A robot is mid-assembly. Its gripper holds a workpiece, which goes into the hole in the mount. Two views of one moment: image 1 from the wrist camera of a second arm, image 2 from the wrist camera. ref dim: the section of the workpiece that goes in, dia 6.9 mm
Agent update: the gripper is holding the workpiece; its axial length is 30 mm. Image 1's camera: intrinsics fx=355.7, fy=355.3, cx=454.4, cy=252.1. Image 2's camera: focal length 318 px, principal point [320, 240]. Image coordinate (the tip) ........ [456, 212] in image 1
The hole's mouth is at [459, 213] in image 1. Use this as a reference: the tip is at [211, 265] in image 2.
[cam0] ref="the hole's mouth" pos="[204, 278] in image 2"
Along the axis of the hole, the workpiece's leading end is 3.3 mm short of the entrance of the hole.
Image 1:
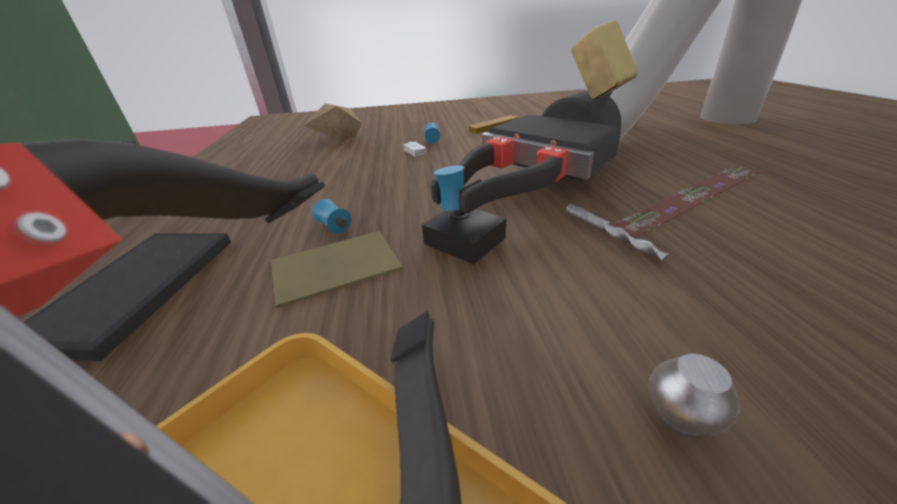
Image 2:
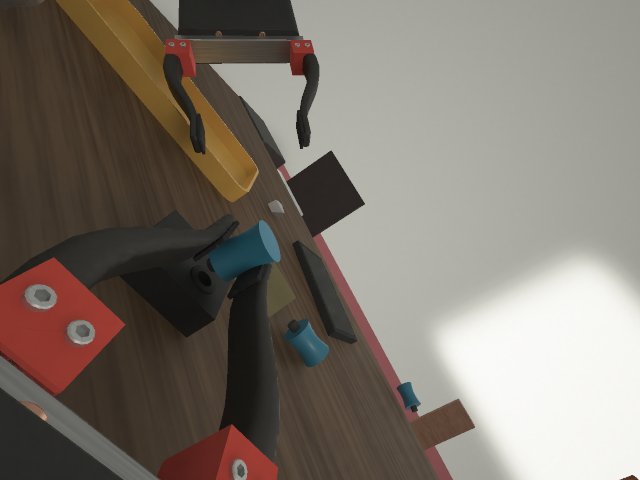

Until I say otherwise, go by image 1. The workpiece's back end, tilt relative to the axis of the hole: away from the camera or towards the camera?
away
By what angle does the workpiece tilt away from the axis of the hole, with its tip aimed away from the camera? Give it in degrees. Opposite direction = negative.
-7
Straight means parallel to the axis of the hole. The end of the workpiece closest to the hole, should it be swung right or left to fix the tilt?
It should be swung left.
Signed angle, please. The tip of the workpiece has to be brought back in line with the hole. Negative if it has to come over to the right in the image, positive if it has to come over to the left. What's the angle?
7°
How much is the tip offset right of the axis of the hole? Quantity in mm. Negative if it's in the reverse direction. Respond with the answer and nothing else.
-2
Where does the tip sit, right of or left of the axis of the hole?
left
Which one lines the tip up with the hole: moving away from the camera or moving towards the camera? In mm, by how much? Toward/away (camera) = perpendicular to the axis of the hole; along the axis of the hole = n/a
5 mm away
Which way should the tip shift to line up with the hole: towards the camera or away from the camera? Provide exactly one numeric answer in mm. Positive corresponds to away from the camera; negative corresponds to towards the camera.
5
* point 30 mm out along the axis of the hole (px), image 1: [457, 172]
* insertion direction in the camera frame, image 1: [0.05, 0.83, 0.56]
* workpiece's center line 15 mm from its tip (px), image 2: [240, 253]
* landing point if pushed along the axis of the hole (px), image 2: [205, 269]
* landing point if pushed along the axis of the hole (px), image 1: [457, 217]
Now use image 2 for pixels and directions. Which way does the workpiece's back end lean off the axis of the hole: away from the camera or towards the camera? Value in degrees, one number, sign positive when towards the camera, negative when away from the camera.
-1
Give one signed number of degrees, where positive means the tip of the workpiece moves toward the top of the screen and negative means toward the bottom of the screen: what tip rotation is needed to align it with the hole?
-10
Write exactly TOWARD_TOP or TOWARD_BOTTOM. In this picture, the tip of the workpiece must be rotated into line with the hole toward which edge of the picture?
TOWARD_BOTTOM
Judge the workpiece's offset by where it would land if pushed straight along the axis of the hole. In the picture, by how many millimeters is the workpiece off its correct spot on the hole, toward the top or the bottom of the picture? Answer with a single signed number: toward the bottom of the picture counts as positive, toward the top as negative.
-3 mm
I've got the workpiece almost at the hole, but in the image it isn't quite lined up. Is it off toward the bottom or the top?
top
